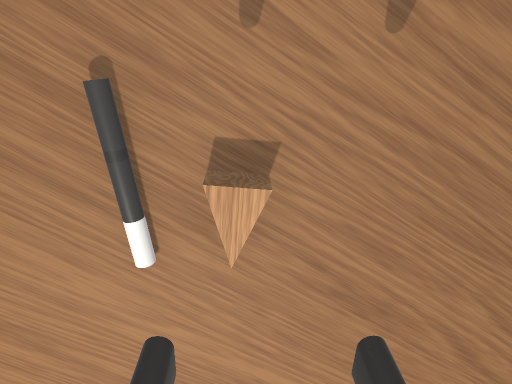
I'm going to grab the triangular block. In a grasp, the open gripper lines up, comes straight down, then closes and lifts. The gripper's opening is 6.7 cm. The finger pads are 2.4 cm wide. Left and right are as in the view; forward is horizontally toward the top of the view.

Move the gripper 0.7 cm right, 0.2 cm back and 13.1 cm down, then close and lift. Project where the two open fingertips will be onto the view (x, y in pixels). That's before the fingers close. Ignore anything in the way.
(219, 210) and (309, 211)

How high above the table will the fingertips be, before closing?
1.4 cm

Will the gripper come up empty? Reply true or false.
true
